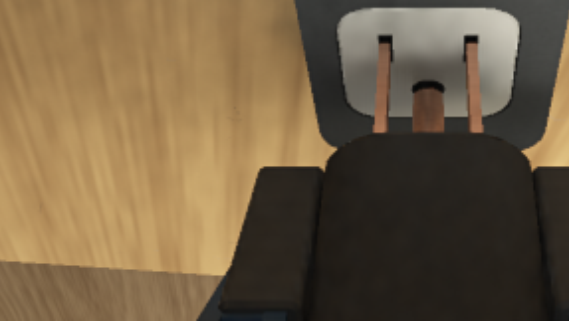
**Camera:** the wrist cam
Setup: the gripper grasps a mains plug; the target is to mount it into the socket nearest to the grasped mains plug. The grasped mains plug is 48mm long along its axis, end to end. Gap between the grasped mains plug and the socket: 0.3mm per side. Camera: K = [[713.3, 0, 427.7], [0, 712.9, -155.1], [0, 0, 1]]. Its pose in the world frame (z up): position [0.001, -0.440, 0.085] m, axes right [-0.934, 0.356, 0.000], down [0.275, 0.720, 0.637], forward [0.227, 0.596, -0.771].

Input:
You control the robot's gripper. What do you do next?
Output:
It's lined up and straight, so guide it straight in.
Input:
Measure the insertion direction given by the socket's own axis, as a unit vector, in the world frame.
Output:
[0.00, 0.00, -1.00]
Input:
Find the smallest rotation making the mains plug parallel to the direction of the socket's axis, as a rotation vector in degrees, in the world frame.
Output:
[0, 0, 0]
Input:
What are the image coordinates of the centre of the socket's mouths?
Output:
[428, 68]
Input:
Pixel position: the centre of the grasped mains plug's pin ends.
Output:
[428, 73]
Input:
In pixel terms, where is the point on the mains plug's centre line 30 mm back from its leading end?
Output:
[428, 293]
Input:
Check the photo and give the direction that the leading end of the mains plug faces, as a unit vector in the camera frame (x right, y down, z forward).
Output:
[0.00, -0.64, 0.77]
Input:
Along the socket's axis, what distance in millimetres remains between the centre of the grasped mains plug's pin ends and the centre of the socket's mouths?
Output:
1.0 mm
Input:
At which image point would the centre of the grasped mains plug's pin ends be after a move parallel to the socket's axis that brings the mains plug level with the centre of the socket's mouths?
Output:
[428, 67]
